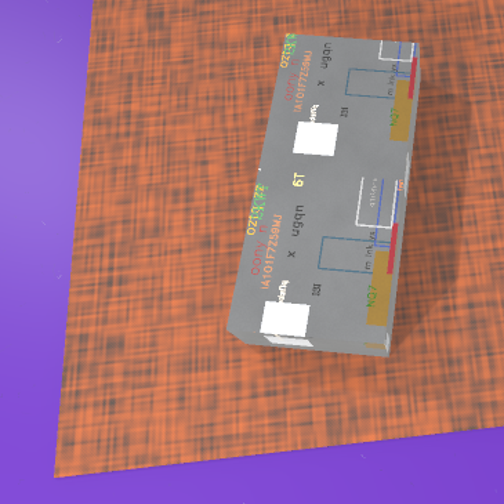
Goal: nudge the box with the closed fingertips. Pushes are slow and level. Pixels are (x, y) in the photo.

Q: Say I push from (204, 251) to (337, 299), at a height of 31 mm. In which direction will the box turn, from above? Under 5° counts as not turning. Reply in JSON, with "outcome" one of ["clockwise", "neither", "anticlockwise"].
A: {"outcome": "anticlockwise"}
